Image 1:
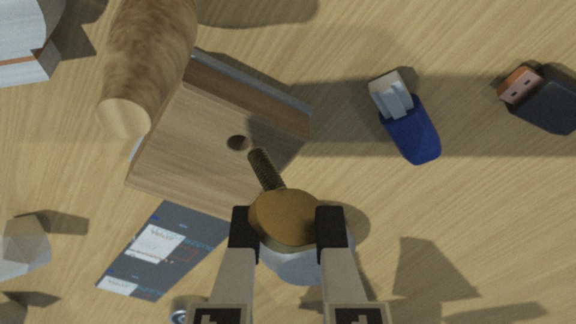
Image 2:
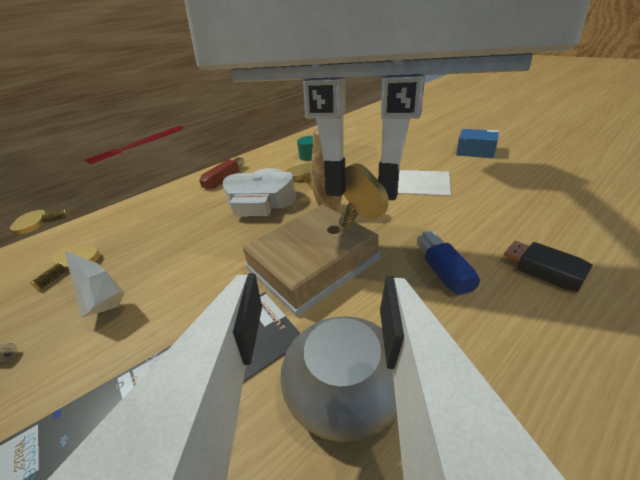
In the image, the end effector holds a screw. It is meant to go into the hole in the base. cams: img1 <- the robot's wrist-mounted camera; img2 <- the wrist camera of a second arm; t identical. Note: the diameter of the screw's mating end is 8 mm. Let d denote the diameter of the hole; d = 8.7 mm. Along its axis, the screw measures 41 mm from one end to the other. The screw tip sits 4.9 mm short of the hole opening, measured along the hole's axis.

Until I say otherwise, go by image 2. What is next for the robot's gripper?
Tilt the screw's tail end 21.1° left and 20.3° away from the camera, pivoting on its tip. Move the screw 0.6 cm left and 0.2 cm away from the camera. Then guide it straight in.
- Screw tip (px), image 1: (255, 152)
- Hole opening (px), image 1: (238, 143)
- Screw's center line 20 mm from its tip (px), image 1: (279, 196)
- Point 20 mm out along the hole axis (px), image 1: (234, 184)
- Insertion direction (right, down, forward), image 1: [0.00, -0.74, 0.68]
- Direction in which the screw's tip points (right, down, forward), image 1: [-0.44, -0.78, 0.45]
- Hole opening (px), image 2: (334, 229)
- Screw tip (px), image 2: (344, 223)
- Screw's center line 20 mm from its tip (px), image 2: (356, 203)
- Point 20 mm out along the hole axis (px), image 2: (331, 201)
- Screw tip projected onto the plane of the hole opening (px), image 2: (345, 230)
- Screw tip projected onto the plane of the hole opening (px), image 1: (256, 143)

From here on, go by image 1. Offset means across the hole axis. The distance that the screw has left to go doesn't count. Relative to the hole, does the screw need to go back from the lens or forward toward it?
Back from the lens, 1 mm.

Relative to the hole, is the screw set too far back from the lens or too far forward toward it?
Too far forward toward the lens, 1 mm.
